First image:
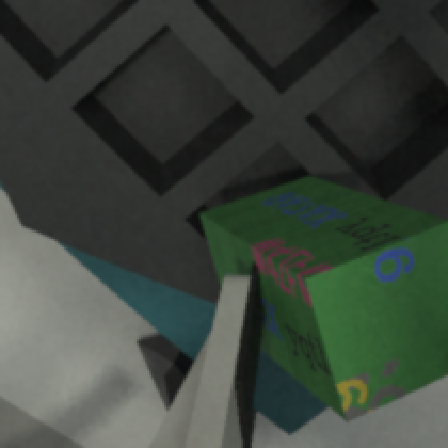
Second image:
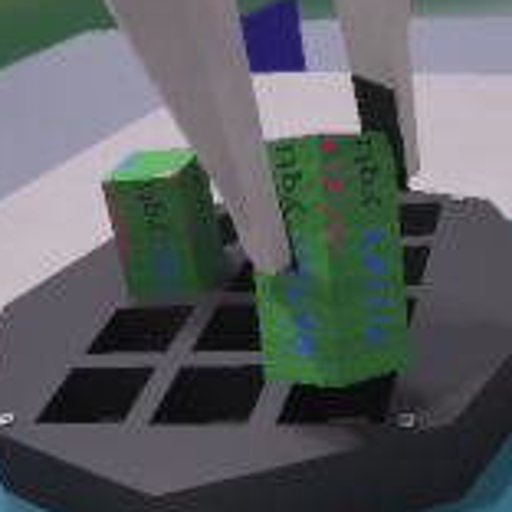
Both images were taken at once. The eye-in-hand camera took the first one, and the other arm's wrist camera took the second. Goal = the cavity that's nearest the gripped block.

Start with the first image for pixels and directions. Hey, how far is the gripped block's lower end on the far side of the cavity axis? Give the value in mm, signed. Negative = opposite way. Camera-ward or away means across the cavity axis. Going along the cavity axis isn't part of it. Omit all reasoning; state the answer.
2.7
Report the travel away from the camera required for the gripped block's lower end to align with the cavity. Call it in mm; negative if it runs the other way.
-2.7
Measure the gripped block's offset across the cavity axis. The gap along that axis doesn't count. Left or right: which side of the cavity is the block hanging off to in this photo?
left
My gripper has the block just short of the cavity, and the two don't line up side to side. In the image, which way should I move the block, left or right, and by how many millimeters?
Right, 1.6 mm
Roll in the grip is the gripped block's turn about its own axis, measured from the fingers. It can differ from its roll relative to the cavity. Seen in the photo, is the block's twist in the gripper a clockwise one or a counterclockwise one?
It's a counterclockwise twist.
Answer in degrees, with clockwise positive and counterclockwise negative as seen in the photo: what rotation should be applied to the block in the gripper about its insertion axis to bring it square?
+15°
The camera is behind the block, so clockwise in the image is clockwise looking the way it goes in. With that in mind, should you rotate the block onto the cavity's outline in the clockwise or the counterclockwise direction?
Rotate it in the counterclockwise direction.
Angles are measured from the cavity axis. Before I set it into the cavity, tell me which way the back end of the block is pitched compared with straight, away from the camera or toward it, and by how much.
Toward the camera by 13°
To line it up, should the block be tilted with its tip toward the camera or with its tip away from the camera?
Tilt it 13° with its tip toward the camera.
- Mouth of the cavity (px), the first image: (272, 221)
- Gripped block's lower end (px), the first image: (271, 249)
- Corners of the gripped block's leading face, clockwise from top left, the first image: (199, 212), (310, 175), (339, 282), (232, 323)
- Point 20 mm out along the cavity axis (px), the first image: (282, 265)
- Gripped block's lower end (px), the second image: (338, 372)
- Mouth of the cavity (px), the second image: (339, 392)
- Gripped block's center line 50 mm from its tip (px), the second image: (320, 173)
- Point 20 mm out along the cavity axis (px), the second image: (327, 325)
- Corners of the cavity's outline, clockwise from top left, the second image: (300, 363), (400, 361), (384, 423), (274, 424)
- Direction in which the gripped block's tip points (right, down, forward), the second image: [0.07, 0.99, 0.10]
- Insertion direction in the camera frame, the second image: [0.08, 0.88, 0.46]
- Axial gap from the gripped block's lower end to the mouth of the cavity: 7.9 mm
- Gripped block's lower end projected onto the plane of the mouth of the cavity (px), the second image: (343, 398)
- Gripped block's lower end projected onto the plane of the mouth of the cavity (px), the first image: (268, 233)
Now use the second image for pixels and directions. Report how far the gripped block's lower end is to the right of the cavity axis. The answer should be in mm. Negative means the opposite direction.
0.6
